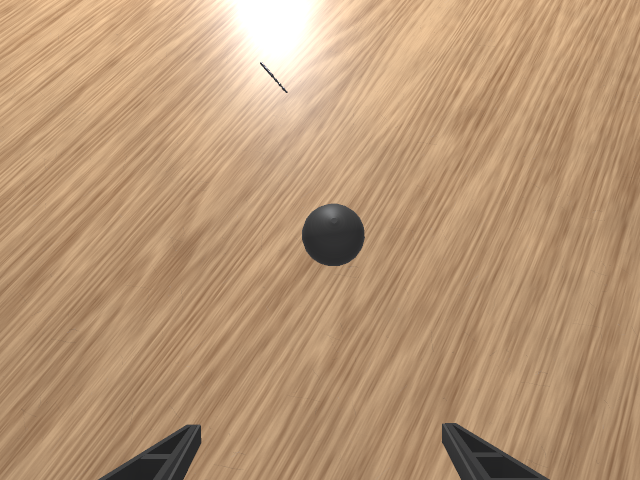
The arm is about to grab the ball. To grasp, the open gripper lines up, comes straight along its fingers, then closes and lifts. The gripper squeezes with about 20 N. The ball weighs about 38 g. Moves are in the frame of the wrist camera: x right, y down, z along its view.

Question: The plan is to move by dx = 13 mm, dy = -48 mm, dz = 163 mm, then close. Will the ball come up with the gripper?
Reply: No

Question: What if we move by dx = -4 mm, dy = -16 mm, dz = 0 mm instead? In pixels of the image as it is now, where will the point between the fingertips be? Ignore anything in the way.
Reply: [308, 380]

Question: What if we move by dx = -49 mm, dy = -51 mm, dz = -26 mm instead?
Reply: [121, 280]

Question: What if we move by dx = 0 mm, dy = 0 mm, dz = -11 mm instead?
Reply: [321, 453]

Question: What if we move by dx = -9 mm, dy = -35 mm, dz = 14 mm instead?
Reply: [296, 314]
